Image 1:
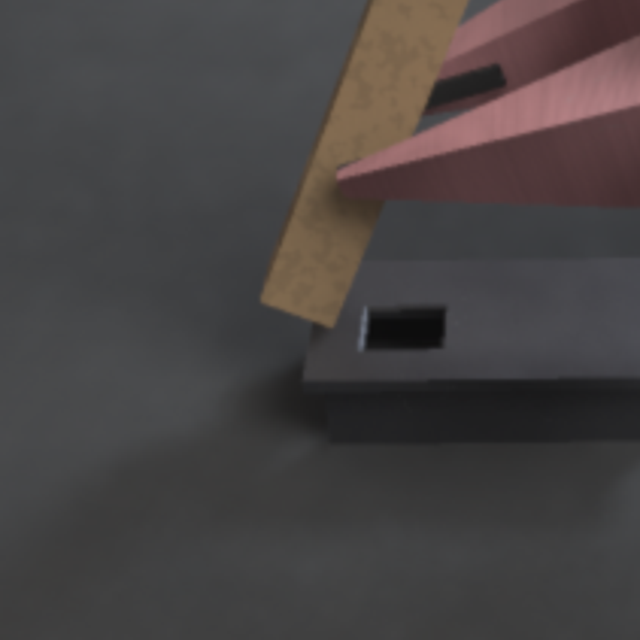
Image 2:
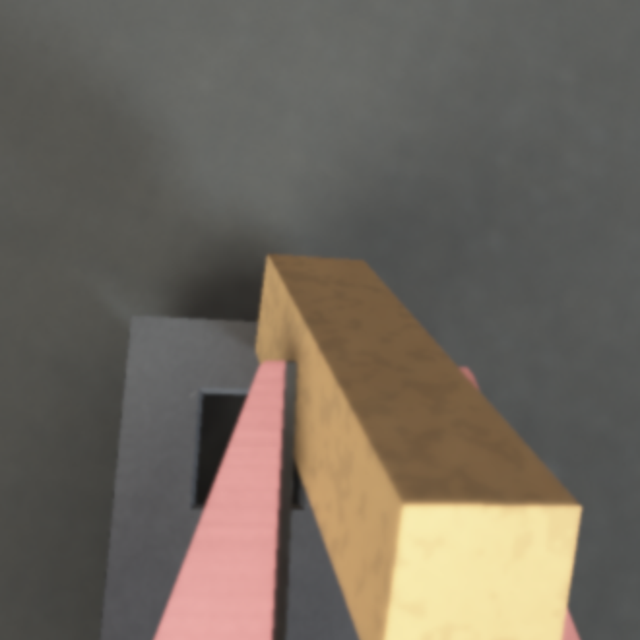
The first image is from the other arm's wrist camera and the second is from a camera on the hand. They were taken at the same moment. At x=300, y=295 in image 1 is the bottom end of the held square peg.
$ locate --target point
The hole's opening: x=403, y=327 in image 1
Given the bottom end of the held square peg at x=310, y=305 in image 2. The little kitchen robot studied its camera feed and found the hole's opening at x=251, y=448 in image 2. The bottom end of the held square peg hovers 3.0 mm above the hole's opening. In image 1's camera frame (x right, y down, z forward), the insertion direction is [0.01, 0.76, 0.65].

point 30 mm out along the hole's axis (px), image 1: x=393, y=178
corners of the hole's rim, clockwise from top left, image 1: x=367, y=307, x=443, y=306, x=441, y=347, x=362, y=348
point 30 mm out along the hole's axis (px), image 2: x=294, y=452
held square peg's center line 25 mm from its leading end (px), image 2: x=347, y=368
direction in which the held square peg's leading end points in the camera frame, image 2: [-0.24, -0.10, 0.97]
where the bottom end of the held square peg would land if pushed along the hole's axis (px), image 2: x=305, y=307
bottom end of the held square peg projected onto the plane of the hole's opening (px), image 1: x=301, y=309
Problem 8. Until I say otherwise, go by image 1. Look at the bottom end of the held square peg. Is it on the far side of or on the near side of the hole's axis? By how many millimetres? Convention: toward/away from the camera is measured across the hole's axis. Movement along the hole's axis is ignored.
far side, 9.1 mm
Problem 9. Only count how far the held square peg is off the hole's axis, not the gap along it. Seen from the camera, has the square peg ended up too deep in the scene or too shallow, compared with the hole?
Too deep
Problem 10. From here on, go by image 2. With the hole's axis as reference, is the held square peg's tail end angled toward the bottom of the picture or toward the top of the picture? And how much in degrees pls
down, 24°
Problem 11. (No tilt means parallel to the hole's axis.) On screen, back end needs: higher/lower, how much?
Higher, 24°
